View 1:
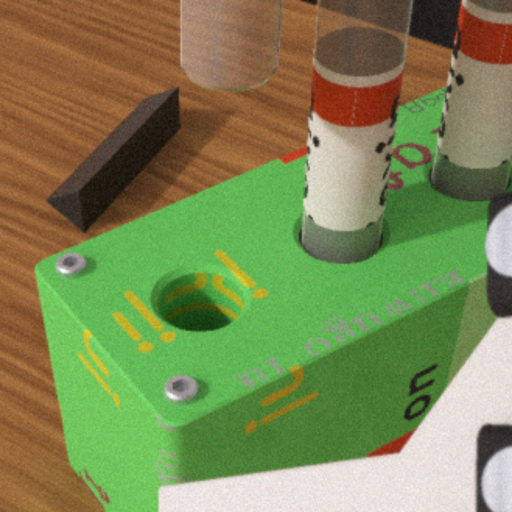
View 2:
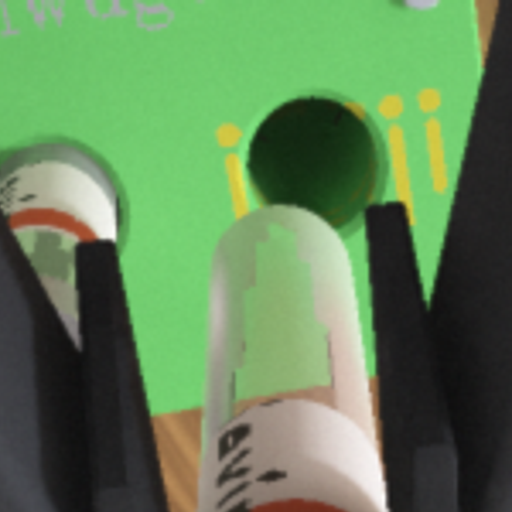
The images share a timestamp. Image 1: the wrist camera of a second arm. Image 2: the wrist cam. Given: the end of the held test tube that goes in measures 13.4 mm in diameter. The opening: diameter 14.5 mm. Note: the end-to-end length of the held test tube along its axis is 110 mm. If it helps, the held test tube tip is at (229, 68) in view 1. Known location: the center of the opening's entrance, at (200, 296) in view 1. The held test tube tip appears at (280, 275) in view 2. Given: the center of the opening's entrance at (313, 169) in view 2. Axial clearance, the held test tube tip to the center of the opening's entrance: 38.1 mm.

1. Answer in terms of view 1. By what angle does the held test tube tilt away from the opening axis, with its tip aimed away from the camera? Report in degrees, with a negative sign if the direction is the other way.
-1

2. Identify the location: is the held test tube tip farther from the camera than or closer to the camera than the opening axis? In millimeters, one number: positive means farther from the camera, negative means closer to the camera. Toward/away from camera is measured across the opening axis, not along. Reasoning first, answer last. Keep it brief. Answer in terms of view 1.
View 1: tip at (229, 68), opening at (200, 296)
View 2: tip at (280, 275), opening at (313, 169)
Let g be the gap along the axis, d the offset away from view 1's camera, and s the offset to the right in view 1
s ≈ 4.7 mm
In view 1 it looks 30.6 mm out along the axis: 0.75 g + 0.66 d - 0.01 s = 30.6
In view 2 it looks -5.6 mm across the axis (right is positive): -0.63 d - 0.78 s = -5.6
Solving: g = 38.2 mm, d = 3.1 mm
Answer: 3.1

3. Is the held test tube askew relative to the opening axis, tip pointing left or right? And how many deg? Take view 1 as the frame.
2° left

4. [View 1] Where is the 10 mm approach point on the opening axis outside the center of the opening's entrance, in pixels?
(199, 247)

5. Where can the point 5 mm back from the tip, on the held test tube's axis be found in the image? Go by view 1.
(230, 33)

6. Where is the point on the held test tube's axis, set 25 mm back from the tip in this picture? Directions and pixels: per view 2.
(284, 360)

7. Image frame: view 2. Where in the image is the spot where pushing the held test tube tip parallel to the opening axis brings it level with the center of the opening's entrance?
(262, 178)

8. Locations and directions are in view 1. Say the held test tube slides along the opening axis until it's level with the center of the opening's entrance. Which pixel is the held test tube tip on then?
(229, 283)
